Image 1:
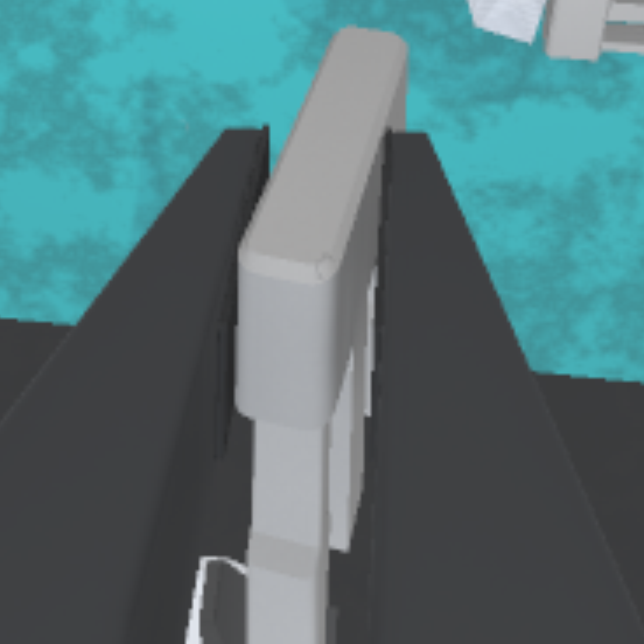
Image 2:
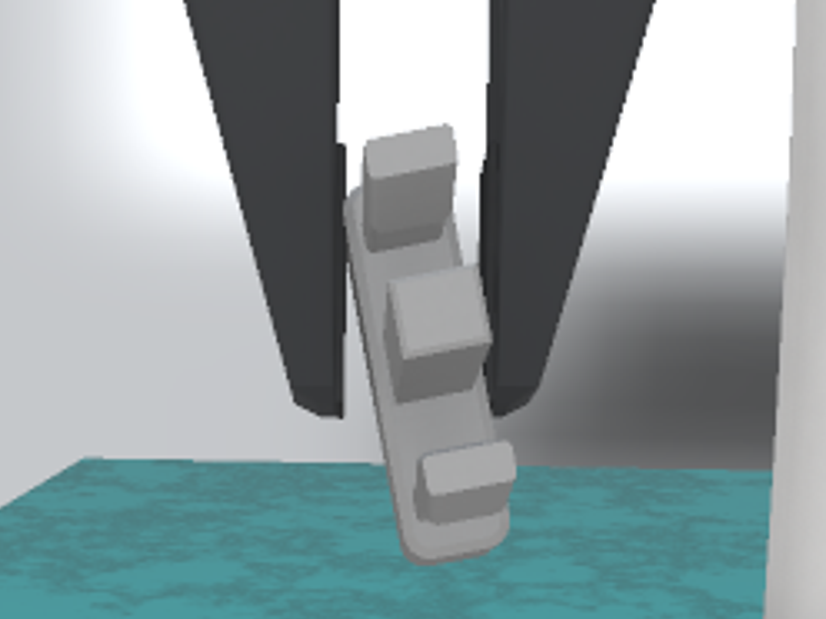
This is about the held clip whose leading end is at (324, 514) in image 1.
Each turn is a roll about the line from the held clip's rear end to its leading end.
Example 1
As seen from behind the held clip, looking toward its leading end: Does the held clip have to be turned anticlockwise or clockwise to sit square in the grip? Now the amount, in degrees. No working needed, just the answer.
11.1 degrees anticlockwise
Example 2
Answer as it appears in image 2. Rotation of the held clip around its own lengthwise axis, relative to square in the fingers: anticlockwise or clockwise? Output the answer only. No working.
Anticlockwise
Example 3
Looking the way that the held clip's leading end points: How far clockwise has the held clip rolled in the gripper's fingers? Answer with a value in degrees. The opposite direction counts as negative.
11.1
